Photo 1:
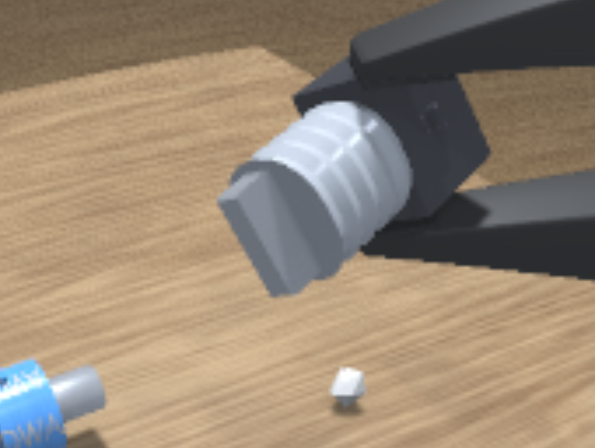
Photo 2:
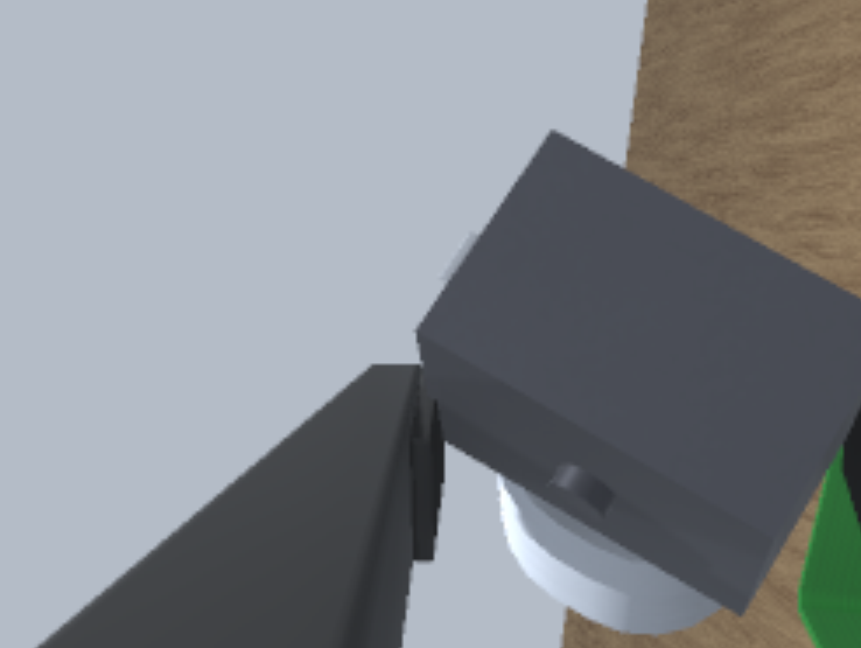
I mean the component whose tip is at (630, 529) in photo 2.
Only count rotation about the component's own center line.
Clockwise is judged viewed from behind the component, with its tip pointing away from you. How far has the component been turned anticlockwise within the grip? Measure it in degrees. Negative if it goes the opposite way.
-31

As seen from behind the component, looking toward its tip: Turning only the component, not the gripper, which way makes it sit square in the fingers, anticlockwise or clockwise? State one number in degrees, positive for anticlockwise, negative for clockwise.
+31
